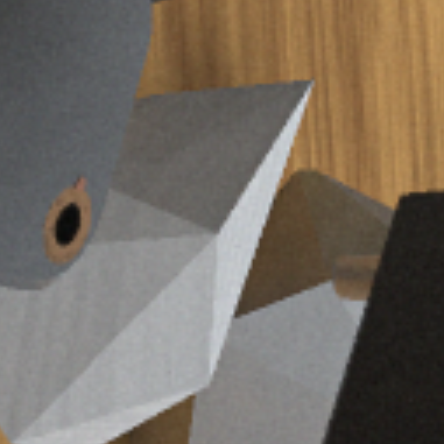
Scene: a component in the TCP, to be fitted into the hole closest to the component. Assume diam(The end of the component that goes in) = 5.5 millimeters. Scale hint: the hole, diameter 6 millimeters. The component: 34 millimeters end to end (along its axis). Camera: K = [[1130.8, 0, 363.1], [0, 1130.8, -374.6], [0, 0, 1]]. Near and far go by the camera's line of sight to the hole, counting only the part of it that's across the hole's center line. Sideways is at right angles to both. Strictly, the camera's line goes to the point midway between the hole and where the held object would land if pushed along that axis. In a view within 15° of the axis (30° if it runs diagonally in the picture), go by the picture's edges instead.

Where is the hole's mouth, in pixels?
(67, 224)
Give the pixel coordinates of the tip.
(338, 276)
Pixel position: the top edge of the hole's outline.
(73, 203)
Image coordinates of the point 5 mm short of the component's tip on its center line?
(369, 278)
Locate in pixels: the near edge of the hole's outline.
(55, 222)
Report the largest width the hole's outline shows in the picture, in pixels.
45 px
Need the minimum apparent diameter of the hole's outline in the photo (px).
24 px
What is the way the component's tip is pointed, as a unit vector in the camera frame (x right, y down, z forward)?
[-0.87, 0.22, 0.45]
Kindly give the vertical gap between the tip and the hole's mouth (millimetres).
43.2 mm
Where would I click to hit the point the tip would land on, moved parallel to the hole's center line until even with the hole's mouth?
(101, 228)
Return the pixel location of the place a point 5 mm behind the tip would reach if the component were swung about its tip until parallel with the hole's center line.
(369, 282)
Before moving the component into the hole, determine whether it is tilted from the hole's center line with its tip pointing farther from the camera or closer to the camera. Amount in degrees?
Hard to tell from this view: probably between 10 degrees closer and 20 degrees farther. A closer look or another angle would help.
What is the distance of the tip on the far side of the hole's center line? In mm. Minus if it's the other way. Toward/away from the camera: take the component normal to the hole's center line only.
+8.3
